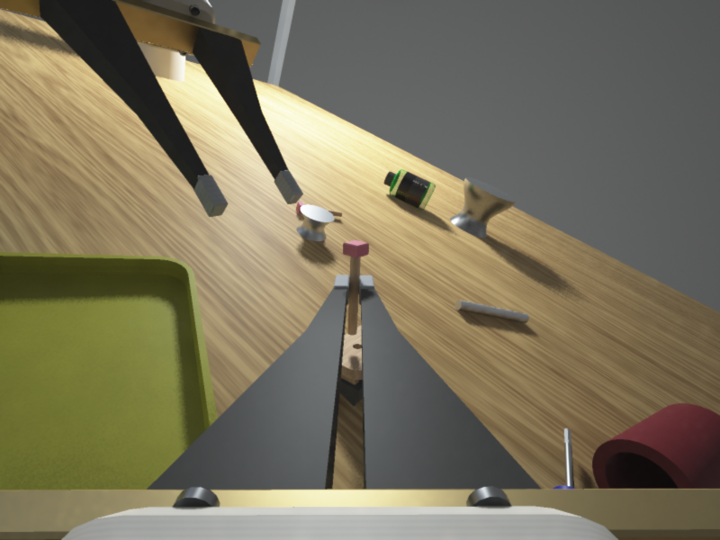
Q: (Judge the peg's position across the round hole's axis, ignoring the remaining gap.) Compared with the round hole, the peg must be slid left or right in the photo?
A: Right

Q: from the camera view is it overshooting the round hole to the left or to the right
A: to the left

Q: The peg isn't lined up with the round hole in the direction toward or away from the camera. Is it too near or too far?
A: Too near
